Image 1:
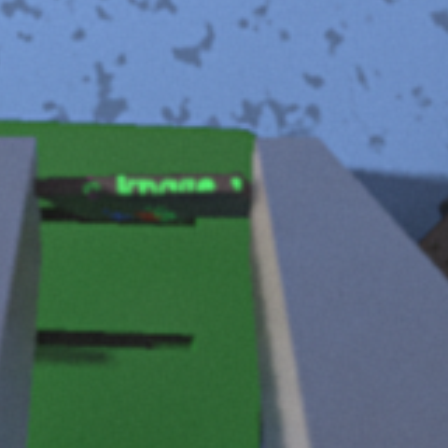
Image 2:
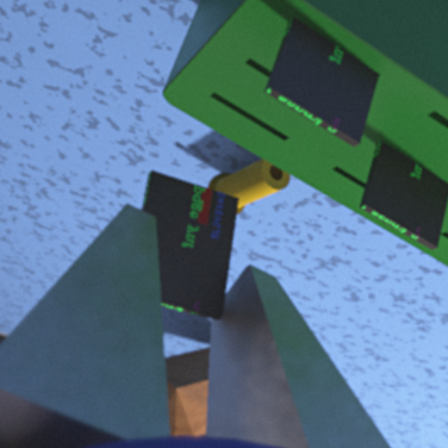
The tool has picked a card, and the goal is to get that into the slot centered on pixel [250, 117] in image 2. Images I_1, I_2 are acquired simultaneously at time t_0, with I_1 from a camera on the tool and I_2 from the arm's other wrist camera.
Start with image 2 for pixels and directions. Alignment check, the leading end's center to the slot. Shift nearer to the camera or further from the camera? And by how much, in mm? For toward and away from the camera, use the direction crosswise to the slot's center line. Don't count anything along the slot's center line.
4.1 mm further
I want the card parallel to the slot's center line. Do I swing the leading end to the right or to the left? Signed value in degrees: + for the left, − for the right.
-10
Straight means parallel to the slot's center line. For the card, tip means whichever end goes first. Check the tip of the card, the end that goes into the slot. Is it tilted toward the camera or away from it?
Toward the camera
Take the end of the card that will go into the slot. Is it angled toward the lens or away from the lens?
Toward the lens
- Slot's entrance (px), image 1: [119, 216]
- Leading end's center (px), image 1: [179, 211]
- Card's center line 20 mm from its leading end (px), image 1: [153, 195]
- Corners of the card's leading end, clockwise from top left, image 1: [91, 205], [268, 202], [268, 217], [91, 220]
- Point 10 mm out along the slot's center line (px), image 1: [118, 210]
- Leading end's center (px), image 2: [194, 185]
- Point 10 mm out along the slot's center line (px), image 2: [239, 147]
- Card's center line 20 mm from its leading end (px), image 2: [182, 260]
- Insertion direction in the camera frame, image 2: [0.32, -0.88, 0.36]
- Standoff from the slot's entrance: 27.0 mm
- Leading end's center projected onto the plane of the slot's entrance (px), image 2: [226, 98]
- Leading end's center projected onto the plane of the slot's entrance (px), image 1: [174, 228]
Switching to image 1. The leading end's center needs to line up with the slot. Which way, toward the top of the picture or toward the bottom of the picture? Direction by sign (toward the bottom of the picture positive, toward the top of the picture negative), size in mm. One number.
-1.8
